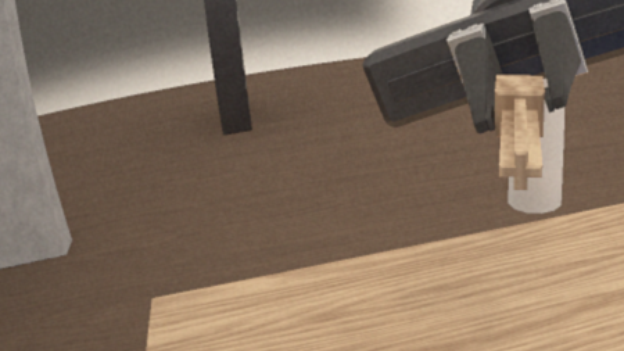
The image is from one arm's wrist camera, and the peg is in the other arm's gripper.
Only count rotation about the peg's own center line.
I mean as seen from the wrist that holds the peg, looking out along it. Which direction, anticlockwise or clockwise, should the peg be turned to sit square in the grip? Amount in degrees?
19 degrees clockwise

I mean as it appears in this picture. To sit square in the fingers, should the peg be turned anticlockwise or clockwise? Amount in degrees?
19 degrees anticlockwise

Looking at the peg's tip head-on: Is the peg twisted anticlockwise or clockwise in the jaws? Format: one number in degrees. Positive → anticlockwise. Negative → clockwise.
-19

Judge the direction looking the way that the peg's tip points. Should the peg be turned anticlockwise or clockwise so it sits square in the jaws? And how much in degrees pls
19 degrees clockwise
